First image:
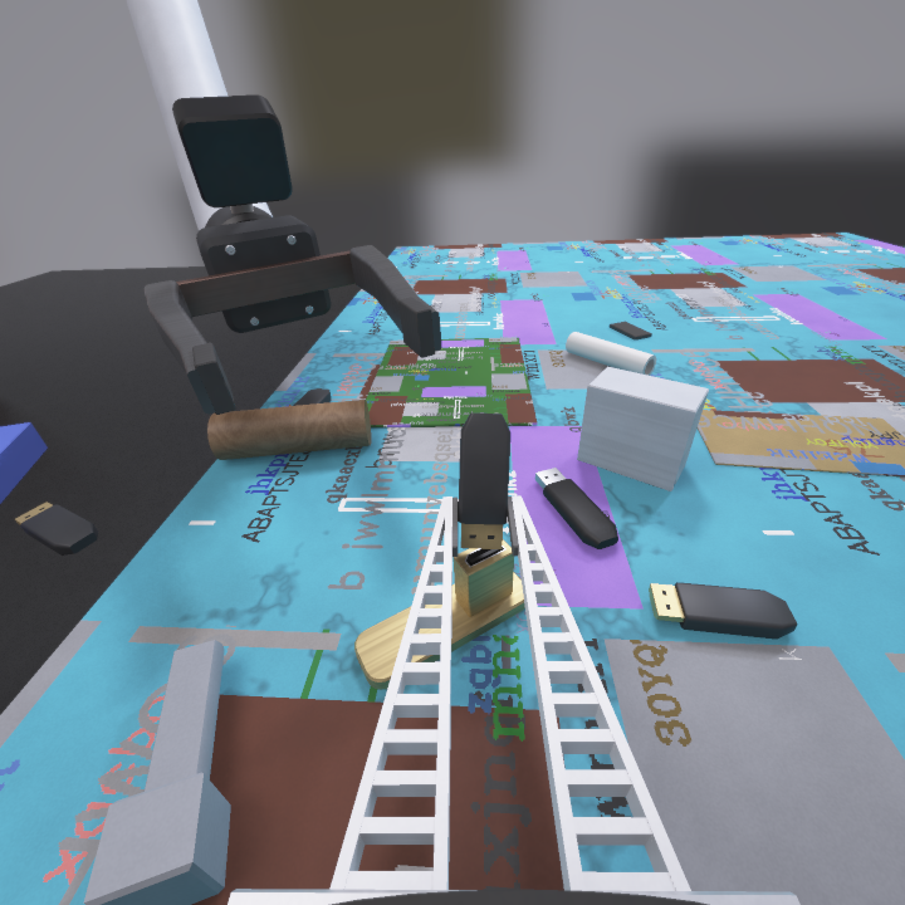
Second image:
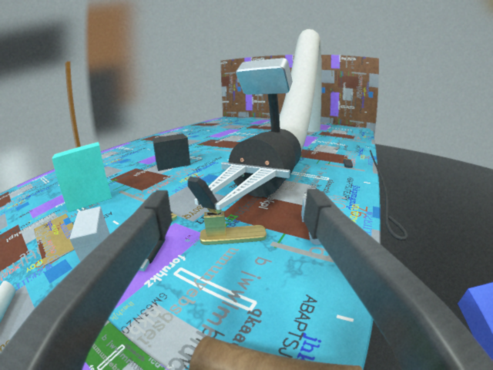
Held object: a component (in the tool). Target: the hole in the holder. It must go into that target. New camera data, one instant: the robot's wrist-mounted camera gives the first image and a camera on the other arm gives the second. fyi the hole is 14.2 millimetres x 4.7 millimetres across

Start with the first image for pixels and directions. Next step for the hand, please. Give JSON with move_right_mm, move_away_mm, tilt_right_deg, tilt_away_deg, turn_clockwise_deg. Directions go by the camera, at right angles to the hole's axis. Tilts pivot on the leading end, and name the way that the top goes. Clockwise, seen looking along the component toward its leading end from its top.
{"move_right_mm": 1.0, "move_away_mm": 0.0, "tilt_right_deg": -2, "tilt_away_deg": -28, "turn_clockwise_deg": -32}
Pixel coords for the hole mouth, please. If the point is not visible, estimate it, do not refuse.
(484, 553)
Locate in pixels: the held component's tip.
(481, 547)
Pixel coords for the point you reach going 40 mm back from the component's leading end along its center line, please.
(485, 430)
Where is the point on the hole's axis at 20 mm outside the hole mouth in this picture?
(483, 510)
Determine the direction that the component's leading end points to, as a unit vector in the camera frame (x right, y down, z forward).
[-0.03, 0.99, 0.12]
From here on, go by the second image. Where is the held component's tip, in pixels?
(214, 211)
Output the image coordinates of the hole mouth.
(214, 213)
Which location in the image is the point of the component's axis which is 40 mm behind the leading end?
(196, 183)
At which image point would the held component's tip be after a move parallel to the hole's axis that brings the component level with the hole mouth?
(215, 214)
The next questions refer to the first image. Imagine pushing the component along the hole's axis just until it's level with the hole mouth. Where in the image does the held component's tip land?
(481, 553)
